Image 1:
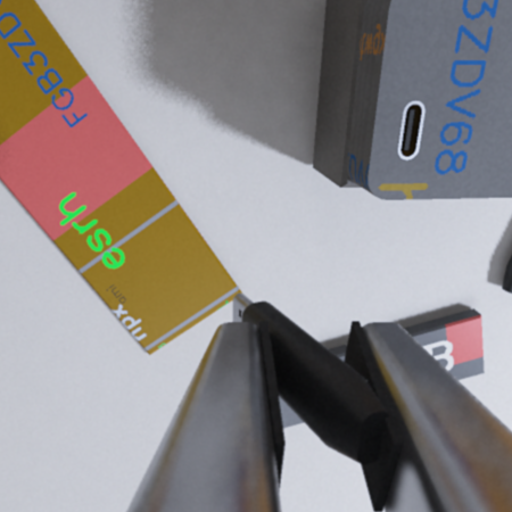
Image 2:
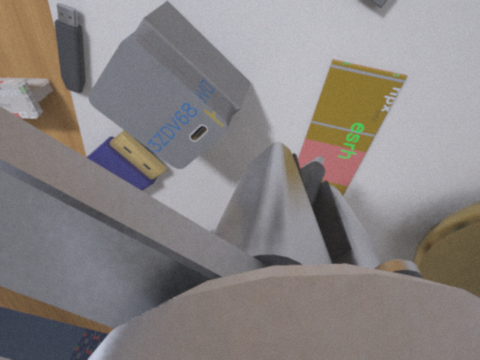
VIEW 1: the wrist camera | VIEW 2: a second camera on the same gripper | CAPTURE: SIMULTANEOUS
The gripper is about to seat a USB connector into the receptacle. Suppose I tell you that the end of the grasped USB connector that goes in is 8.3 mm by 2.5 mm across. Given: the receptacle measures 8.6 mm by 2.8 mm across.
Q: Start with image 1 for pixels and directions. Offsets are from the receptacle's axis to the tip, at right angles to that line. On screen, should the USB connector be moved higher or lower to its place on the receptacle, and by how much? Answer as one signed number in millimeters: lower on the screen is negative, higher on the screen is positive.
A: +28.7 mm
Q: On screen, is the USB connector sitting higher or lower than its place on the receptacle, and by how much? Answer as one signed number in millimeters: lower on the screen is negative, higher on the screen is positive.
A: -28.7 mm
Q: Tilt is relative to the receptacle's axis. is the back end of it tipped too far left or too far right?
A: right
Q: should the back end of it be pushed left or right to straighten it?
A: left
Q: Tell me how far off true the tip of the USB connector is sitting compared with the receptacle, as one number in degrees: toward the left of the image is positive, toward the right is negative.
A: 16°
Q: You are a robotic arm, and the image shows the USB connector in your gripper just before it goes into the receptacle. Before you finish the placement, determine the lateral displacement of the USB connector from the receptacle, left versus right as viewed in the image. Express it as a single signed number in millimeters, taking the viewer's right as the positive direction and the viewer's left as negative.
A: -30.7 mm
